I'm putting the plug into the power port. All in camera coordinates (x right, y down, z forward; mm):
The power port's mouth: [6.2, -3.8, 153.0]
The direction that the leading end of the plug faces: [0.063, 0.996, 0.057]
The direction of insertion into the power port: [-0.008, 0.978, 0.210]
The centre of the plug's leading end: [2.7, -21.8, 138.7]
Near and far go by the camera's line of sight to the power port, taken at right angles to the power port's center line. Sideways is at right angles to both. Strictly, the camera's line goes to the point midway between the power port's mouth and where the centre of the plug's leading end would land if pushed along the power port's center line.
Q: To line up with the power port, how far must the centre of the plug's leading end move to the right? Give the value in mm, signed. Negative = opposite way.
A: 3.4
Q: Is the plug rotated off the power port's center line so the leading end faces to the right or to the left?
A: Right
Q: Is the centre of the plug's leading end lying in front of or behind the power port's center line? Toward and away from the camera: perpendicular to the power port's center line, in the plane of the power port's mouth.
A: In front
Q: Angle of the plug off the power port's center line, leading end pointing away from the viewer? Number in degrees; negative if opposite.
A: -9
